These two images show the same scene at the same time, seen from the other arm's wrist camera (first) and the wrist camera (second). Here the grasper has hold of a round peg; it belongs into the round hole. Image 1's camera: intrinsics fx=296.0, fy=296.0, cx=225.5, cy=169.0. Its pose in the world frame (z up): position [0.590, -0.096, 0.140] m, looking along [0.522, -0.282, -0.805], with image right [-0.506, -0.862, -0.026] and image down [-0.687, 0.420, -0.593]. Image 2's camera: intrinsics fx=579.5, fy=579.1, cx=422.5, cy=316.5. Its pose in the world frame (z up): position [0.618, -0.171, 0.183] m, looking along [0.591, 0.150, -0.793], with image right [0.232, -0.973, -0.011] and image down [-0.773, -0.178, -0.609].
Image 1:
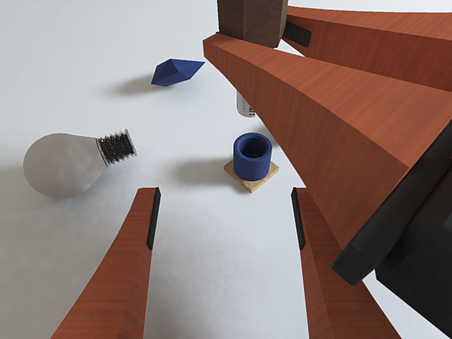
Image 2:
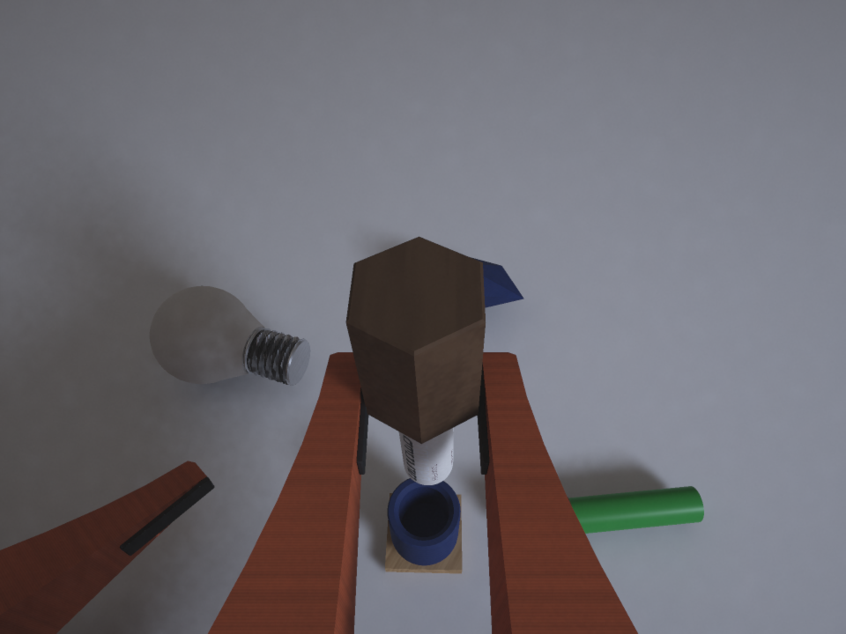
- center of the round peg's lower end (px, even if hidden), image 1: x=250, y=109
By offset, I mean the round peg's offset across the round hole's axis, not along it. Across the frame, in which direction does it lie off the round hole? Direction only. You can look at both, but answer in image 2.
right
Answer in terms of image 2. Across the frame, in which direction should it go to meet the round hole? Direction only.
left
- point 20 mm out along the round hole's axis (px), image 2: x=423, y=482
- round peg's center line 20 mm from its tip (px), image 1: x=251, y=74
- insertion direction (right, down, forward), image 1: [0.03, 0.59, 0.80]
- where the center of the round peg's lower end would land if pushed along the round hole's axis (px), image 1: x=248, y=140
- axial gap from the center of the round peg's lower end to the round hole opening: 21.8 mm
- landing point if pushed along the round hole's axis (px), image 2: x=428, y=494
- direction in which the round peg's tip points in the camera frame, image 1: [0.04, 0.58, 0.81]
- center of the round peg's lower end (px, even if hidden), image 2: x=428, y=462
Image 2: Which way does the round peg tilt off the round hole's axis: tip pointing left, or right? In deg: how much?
right, 1.4°
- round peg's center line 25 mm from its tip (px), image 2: x=425, y=416
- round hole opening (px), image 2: x=423, y=509
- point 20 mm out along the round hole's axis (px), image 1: x=254, y=118
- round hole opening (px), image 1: x=252, y=146
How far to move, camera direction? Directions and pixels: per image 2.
4.4 mm toward the camera.
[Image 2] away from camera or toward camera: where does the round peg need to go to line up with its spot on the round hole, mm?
toward camera, 4.4 mm
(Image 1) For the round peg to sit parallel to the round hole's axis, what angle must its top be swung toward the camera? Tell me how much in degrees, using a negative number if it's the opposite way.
-1.1
